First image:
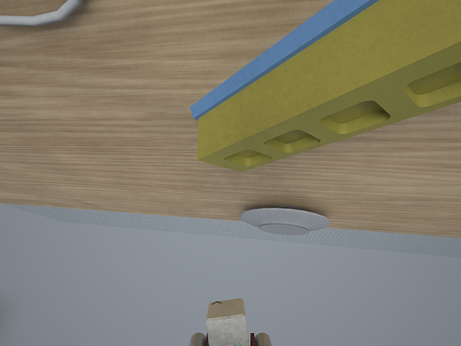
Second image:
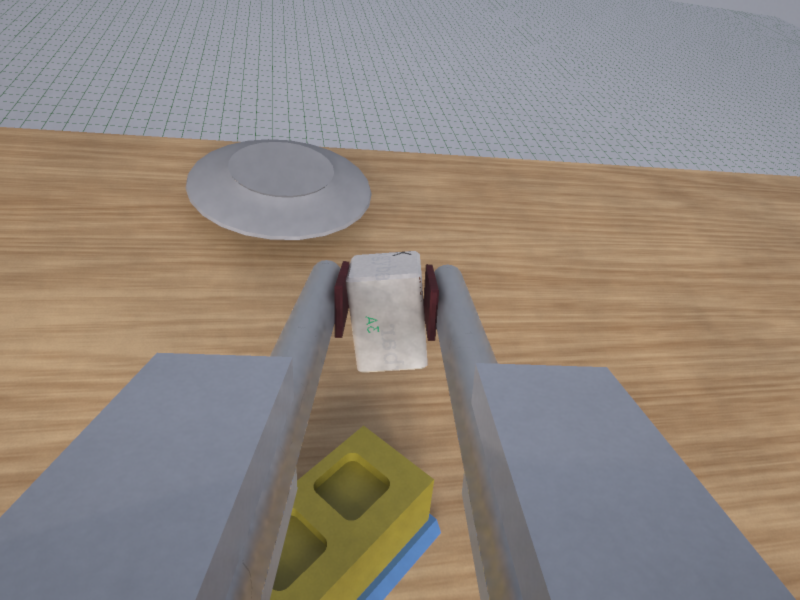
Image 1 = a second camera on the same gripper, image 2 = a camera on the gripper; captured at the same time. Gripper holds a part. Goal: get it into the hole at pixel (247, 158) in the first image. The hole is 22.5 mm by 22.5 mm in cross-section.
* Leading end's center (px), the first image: (225, 307)
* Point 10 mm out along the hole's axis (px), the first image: (248, 174)
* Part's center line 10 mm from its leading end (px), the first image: (228, 329)
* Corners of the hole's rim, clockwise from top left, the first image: (221, 159), (247, 148), (274, 157), (248, 166)
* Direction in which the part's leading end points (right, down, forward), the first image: [-0.12, -0.99, 0.05]
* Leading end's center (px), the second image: (393, 354)
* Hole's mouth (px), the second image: (352, 484)
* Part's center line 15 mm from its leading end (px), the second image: (388, 302)
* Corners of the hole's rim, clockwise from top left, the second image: (309, 486), (352, 449), (394, 483), (351, 525)
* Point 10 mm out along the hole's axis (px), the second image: (351, 468)
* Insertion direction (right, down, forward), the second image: [-0.04, 0.79, 0.62]
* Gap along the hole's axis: 78.7 mm
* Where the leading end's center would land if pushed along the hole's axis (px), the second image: (385, 514)
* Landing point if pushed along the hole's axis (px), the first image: (226, 151)

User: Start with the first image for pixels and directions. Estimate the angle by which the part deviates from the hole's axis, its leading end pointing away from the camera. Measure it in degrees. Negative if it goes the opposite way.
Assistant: -14

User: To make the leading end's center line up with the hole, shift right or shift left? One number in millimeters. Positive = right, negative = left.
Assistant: +12.3

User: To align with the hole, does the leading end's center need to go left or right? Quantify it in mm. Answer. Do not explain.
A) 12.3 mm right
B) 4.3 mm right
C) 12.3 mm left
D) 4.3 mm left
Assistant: A

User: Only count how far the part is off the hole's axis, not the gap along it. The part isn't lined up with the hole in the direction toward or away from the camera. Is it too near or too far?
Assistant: Too near

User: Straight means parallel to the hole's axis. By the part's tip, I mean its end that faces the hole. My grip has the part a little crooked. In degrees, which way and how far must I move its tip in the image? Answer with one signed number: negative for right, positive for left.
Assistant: -7°
